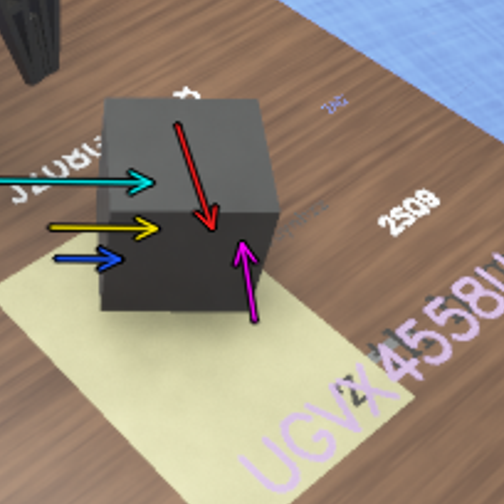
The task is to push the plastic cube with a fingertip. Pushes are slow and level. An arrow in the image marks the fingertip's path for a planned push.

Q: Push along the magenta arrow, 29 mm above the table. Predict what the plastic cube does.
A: It slides, and turns counterclockwise by about 25° (seen from above).
